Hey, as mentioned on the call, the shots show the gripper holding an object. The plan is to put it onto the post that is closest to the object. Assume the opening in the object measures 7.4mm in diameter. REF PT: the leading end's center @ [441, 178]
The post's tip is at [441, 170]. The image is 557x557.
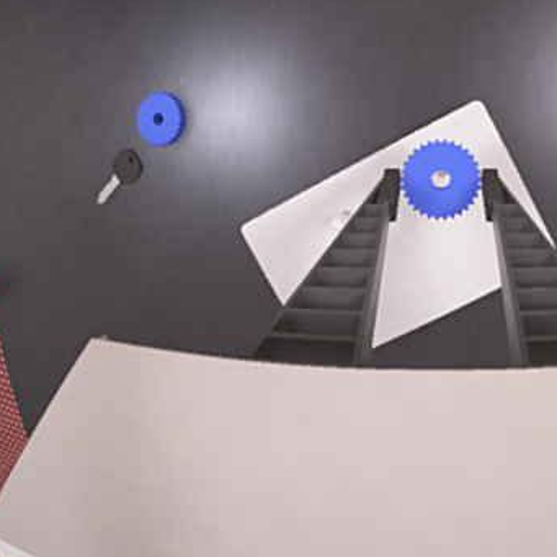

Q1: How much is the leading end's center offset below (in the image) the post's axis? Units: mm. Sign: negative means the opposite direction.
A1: 1.3

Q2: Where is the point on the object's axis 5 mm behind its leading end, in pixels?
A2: [441, 179]

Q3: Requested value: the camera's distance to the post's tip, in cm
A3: 22.9 cm

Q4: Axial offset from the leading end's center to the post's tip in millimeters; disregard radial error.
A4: Unclear from nearly end-on: roughly 4 to 28 mm. A look from the side would help.

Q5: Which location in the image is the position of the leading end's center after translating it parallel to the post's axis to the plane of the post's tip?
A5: [441, 173]

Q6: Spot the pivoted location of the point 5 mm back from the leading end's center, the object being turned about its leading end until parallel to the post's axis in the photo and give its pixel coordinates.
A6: [441, 179]

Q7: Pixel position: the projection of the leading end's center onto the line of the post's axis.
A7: [442, 175]
